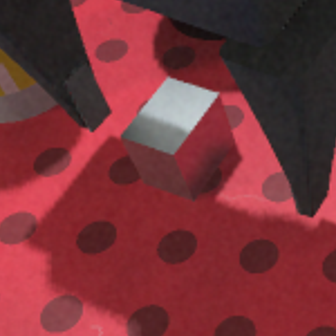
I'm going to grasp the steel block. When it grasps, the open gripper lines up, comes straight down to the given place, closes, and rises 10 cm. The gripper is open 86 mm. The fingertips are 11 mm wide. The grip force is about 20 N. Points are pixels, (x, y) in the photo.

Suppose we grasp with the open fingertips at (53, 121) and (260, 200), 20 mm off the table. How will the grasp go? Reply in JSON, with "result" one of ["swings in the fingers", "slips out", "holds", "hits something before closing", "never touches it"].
{"result": "holds"}
